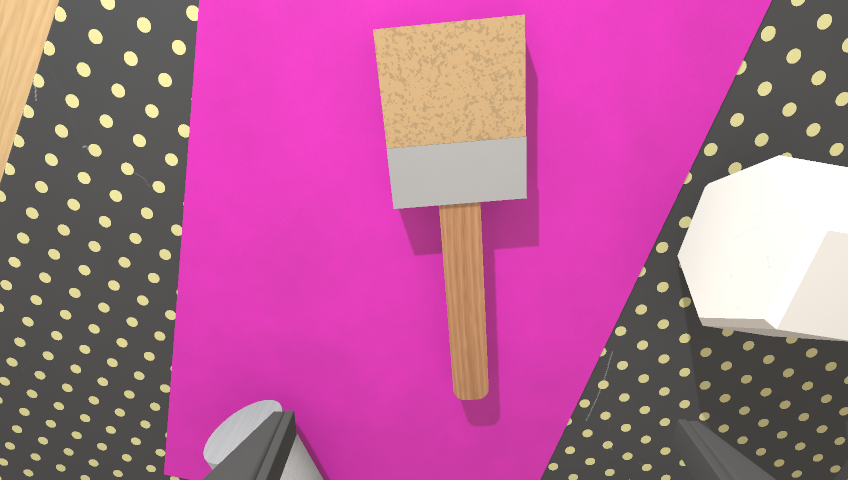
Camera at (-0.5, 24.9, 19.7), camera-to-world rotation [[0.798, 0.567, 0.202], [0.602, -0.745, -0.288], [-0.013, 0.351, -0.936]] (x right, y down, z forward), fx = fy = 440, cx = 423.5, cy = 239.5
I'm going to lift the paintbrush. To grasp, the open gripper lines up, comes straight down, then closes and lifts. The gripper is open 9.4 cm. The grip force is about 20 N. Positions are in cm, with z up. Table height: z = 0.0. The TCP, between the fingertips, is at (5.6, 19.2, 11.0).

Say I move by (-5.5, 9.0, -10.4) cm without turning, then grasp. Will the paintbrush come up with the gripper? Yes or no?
No

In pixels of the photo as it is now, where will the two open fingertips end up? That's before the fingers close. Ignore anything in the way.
(372, 9) and (615, 14)

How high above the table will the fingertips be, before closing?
0.6 cm

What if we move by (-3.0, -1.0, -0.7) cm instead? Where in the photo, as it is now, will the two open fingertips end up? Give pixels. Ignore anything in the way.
(184, 372) and (549, 380)

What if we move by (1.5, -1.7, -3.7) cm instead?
(339, 395) and (611, 401)
